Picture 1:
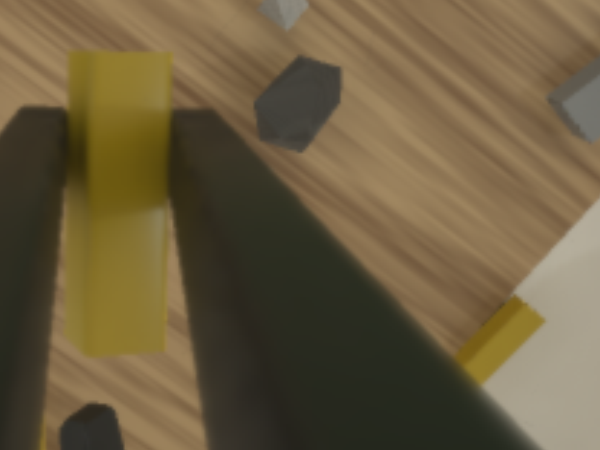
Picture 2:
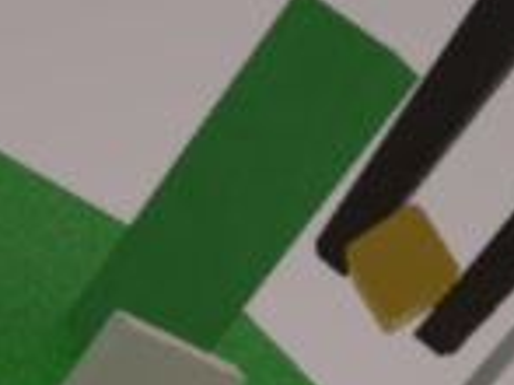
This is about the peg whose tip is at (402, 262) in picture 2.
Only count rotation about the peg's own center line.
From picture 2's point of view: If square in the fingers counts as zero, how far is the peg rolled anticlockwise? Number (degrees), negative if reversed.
-18
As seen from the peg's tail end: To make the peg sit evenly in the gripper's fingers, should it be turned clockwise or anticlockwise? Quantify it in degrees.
clockwise, 18 degrees
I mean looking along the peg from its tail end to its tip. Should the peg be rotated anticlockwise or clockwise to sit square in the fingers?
clockwise
